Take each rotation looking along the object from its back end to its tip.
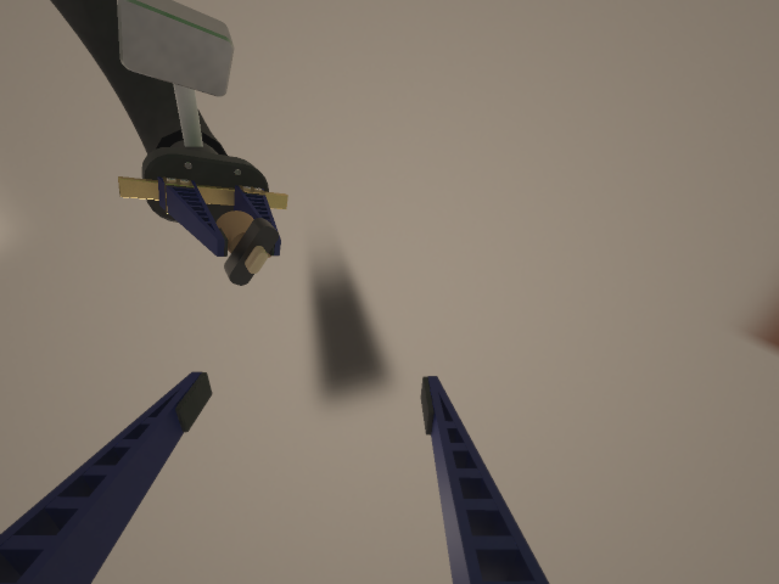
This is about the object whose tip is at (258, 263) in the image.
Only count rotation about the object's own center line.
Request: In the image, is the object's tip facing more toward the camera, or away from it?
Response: Toward

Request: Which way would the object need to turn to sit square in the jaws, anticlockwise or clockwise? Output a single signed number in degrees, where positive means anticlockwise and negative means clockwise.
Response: -27.6

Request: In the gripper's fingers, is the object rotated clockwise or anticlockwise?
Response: Anticlockwise
